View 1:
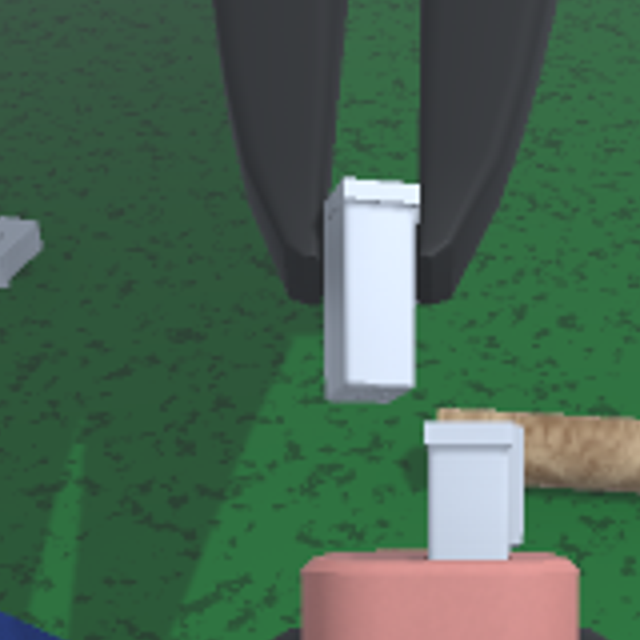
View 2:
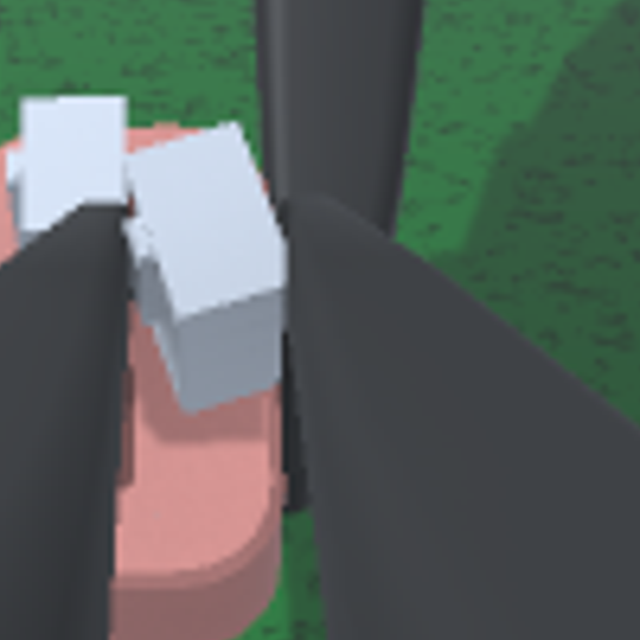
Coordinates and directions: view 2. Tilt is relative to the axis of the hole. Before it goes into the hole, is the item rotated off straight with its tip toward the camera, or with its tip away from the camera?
It's rotated with its tip away from the camera.
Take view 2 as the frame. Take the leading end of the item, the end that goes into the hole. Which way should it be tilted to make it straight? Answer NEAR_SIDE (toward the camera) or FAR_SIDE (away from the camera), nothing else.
NEAR_SIDE
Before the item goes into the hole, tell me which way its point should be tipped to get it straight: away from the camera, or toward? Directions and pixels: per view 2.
Toward
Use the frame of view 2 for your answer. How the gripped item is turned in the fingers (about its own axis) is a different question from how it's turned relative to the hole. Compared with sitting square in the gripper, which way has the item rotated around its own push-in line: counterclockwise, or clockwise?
It has rotated counterclockwise, by 17 degrees.
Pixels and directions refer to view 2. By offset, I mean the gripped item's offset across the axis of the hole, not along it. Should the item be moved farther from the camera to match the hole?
Yes
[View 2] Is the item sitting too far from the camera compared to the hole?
No
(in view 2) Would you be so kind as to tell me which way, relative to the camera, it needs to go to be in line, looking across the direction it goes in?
Away from the camera
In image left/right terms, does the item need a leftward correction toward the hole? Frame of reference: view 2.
Yes
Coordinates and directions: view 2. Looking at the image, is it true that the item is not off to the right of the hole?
No
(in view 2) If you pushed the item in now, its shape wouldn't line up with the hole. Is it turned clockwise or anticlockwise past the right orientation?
It's turned anticlockwise past it.
